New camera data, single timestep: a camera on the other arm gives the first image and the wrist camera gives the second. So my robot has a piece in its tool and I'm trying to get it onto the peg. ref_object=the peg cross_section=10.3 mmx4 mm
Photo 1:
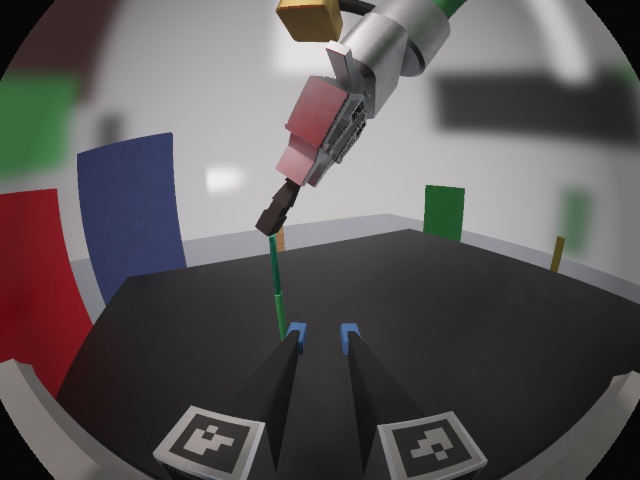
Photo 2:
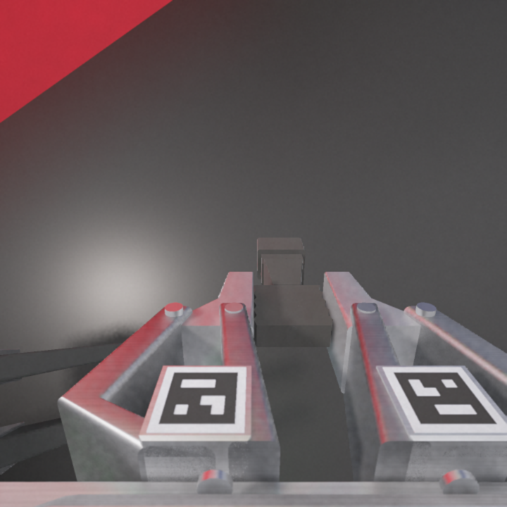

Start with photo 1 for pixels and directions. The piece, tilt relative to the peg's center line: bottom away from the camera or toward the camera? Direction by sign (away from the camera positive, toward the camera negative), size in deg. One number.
14.3

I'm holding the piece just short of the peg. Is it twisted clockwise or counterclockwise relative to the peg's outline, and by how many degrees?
Clockwise, 12.7 degrees.

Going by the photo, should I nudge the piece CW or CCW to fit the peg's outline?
Nudge it 12.7° CCW.

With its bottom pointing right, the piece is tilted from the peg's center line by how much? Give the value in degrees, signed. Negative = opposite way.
-32.3

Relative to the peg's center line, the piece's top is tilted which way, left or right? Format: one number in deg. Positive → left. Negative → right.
-32.3

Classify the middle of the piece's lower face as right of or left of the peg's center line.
left

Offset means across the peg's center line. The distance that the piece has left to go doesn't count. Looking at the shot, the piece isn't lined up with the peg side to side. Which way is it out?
Left
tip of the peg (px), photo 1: (272, 235)
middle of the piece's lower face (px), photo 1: (266, 229)
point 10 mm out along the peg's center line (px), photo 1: (271, 222)
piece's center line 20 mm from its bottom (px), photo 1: (279, 208)
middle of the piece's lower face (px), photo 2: (278, 251)
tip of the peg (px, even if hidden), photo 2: (281, 261)
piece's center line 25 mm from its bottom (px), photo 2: (282, 275)
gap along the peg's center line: 4.9 mm
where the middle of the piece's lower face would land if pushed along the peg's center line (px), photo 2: (278, 253)
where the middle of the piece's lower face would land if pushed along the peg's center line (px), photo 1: (267, 235)
